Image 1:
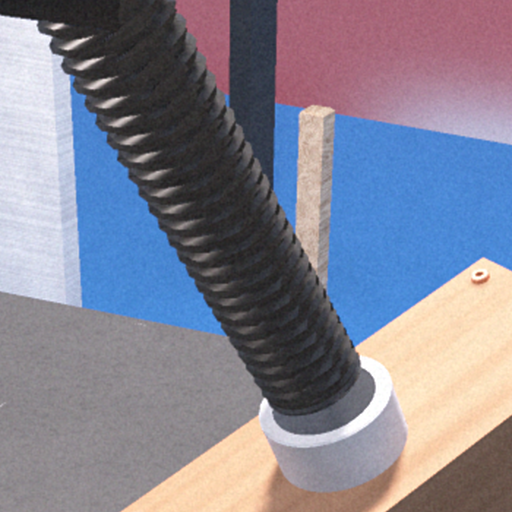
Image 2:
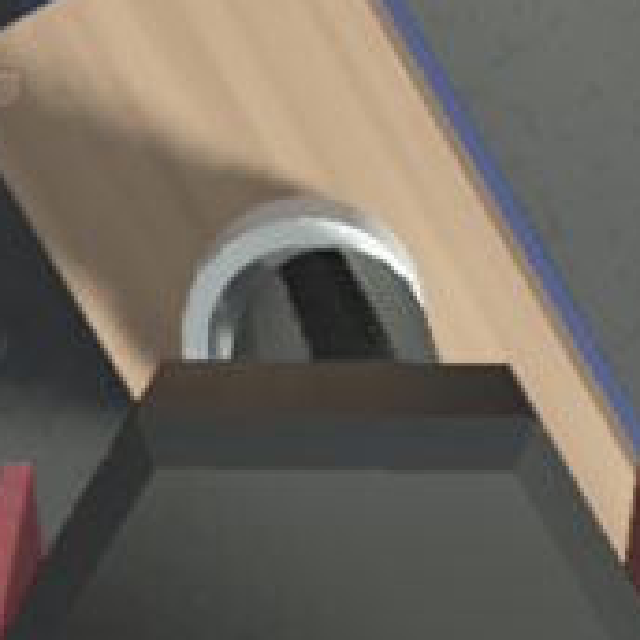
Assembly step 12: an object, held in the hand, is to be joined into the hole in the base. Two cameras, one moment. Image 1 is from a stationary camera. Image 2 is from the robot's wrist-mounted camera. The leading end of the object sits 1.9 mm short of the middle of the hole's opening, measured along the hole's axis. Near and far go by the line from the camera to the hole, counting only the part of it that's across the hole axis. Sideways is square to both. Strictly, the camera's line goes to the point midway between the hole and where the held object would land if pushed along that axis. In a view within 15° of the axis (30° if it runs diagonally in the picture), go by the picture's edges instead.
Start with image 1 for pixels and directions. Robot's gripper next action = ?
Swing the object's back end 6° right, pivoting on its tip. Move the object 3.2 mm towards the camera. Then guide it straight in.
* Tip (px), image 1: [315, 381]
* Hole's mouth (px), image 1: [324, 398]
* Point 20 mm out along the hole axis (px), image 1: [288, 312]
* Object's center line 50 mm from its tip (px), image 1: [186, 155]
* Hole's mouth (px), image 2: [304, 339]
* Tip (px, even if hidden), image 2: [334, 337]
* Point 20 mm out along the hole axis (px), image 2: [300, 398]
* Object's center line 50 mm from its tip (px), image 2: [333, 454]
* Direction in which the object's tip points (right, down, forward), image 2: [0.00, -0.02, 1.00]
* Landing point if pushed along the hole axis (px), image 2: [334, 332]
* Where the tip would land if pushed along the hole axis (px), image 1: [318, 389]

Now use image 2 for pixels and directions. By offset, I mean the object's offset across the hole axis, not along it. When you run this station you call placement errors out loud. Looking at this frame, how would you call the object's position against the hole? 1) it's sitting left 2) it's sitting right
2
